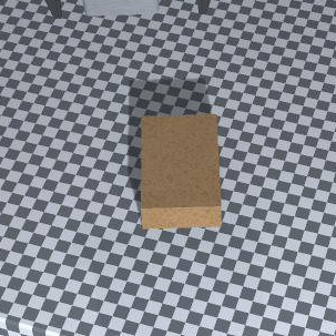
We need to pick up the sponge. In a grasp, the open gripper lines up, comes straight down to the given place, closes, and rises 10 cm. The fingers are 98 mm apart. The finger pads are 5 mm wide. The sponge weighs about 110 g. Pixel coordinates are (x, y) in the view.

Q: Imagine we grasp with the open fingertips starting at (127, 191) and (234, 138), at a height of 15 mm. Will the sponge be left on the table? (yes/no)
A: no
